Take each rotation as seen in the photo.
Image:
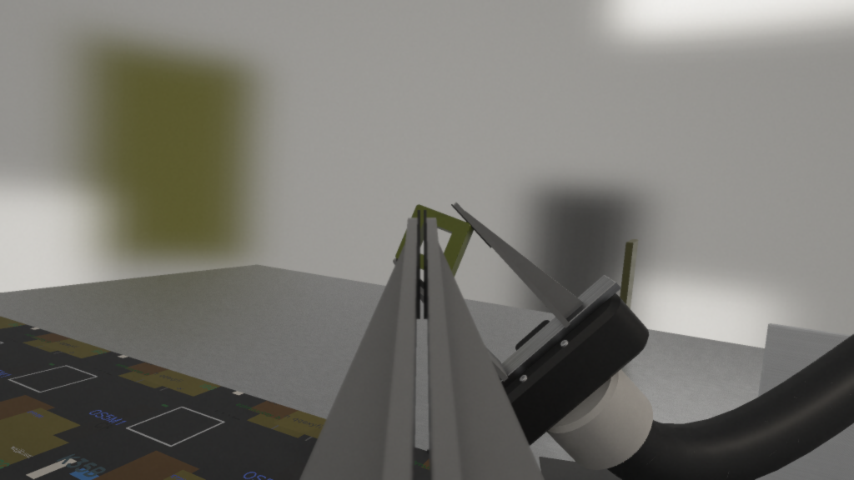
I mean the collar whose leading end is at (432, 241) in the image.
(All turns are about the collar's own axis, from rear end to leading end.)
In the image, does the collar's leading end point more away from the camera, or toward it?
Toward

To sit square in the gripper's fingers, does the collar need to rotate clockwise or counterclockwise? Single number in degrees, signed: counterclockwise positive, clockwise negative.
-26
